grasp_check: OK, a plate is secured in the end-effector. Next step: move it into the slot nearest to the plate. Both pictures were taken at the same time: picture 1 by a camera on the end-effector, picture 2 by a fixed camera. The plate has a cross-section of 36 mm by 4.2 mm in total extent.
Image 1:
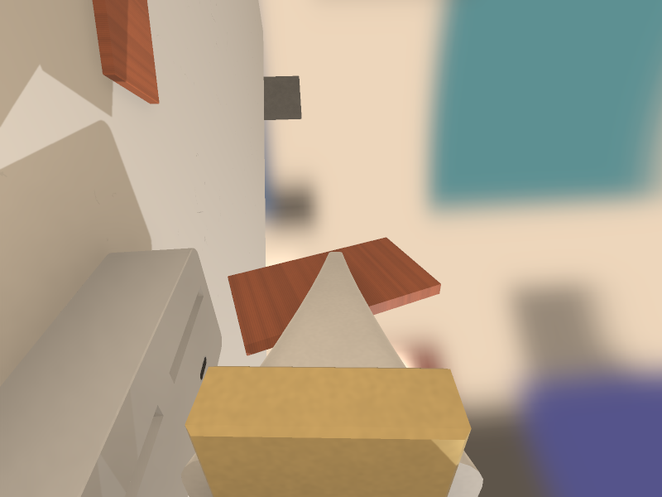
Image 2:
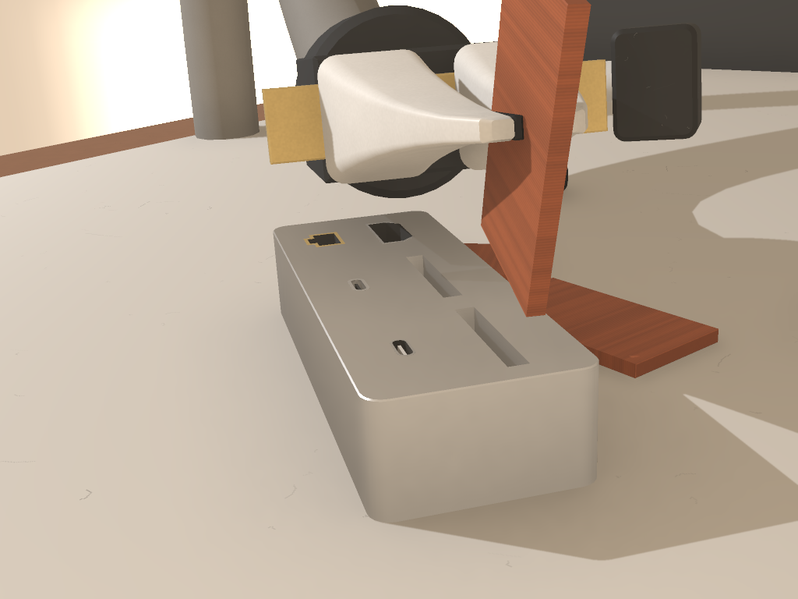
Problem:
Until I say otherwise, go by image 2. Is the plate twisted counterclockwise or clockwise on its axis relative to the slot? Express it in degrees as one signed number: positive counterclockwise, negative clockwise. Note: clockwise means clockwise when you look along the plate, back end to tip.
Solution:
-3
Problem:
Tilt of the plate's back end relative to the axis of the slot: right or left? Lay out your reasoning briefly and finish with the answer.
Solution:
Tip at x=510, y=268
50 mm back along its center line: x=536, y=53
If it were straight, that would be at x=507, y=35
The difference has a component of 26.5 px right
At about 5.08 px/mm, that's 26.5 / 5.08 = 5.2 mm
Its back end leans asin(5.2 / 50) = 6° that way, so its tip points left
So: right
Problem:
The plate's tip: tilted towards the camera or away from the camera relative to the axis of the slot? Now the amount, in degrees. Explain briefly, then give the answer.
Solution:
If it were straight, the plate would be seen about 72° from end-on
It's seen about 56° from end-on
Its back end leans 72 - 56 = 16° towards the camera, so its tip points away from the camera
So: away, 16 deg
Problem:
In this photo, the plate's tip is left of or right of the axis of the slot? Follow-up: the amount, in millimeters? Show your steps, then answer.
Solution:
Tip at x=510, y=268, slot at x=489, y=334
Gap along the axis ≈ 15.6 mm
Pushed straight in, it lands at x=511, y=333
Its miss has a component of 22.4 px right
Scale that way ≈ 4.42 px/mm
Offset = 22.4 / 4.42 = 5.1 mm
So: right, 5.1 mm
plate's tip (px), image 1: x=235, y=311
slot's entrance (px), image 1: x=189, y=328
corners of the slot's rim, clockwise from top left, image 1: x=200, y=285, x=203, y=295, x=174, y=383, x=169, y=372
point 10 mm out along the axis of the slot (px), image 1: x=220, y=326
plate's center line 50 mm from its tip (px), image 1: x=373, y=272
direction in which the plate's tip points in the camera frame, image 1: [-0.93, 0.23, -0.31]
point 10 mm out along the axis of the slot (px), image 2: x=488, y=293
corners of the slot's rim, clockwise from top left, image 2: x=454, y=309, x=474, y=306, x=530, y=363, x=507, y=367
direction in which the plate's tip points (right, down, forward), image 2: [-0.03, 0.80, 0.59]
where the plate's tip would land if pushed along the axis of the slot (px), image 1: x=186, y=314
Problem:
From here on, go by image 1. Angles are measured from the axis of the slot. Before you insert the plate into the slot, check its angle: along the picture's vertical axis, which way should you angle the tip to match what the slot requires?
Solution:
Up
